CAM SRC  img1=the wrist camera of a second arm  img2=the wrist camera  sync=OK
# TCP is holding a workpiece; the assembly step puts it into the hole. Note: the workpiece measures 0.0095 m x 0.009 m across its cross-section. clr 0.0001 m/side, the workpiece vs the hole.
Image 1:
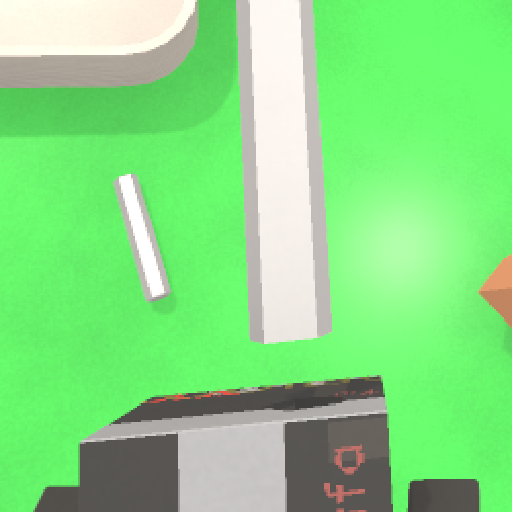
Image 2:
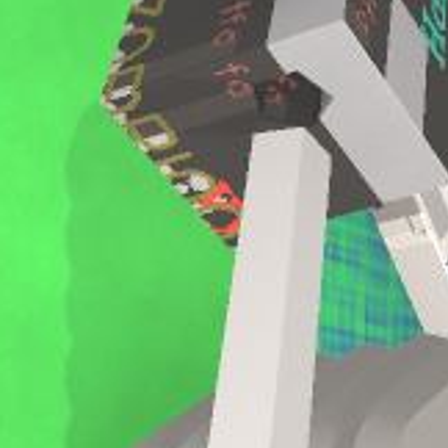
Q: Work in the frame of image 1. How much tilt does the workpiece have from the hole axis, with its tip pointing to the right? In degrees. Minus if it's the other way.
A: 1
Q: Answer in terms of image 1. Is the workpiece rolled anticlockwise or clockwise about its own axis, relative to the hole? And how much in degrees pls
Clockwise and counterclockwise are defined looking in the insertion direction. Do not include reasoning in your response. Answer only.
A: Clockwise, 14 degrees
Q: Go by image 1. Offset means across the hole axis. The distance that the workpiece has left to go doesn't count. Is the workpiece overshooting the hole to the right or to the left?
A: left
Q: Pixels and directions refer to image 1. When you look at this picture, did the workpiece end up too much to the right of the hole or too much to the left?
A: left
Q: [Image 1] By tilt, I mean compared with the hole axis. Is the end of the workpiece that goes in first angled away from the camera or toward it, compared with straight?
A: away
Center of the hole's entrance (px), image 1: x=306, y=403
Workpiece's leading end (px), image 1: x=291, y=337
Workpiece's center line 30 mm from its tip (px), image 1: x=278, y=79
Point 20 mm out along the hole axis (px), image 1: x=299, y=222
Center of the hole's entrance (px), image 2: x=291, y=100
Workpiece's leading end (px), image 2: x=287, y=154
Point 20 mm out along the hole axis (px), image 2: x=268, y=235
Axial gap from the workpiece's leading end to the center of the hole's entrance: 0.72 cm
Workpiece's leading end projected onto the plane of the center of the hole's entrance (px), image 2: x=295, y=108
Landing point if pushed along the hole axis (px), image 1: x=293, y=404
